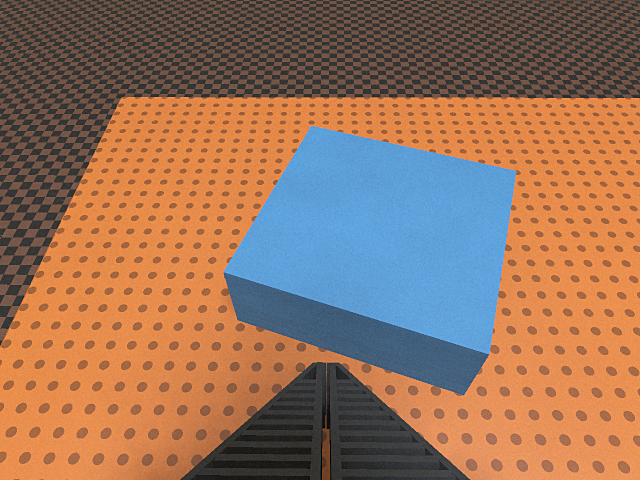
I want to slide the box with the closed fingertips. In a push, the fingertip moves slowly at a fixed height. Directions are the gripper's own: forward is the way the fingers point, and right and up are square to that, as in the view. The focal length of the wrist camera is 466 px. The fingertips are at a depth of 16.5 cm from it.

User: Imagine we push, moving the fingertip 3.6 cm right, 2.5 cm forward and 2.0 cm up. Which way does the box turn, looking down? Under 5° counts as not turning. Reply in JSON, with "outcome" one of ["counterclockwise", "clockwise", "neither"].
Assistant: {"outcome": "counterclockwise"}

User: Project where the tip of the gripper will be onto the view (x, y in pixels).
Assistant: [417, 296]

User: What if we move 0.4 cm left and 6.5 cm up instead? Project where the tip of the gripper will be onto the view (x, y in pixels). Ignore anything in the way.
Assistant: [315, 188]
